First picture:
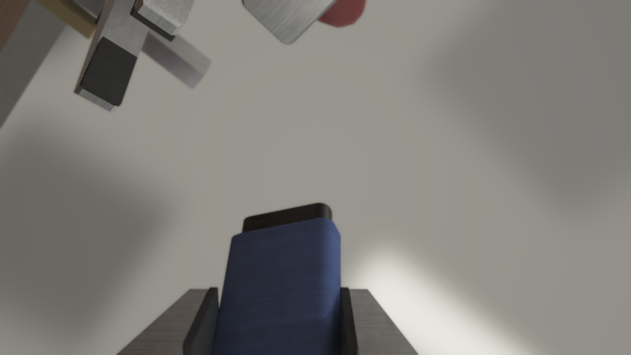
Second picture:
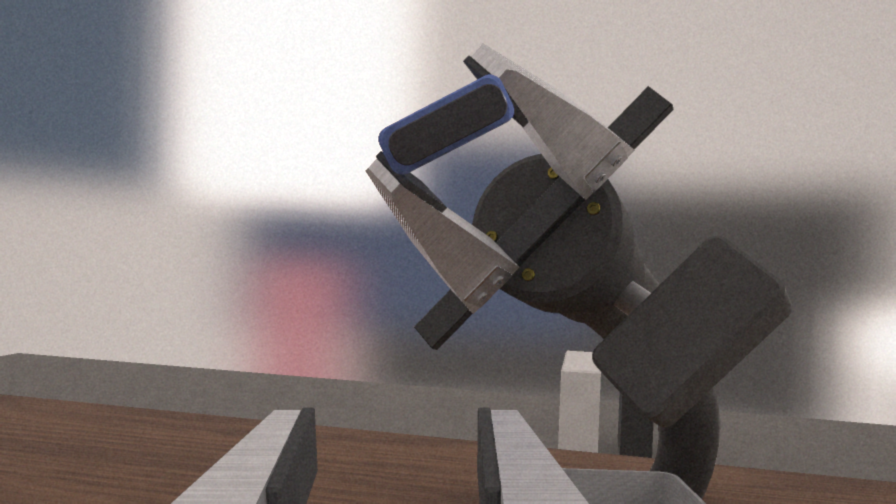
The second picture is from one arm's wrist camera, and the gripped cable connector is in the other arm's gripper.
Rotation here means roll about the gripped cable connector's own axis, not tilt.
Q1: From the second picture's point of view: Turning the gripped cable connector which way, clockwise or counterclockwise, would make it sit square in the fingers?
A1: counterclockwise
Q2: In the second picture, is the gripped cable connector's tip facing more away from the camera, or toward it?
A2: toward
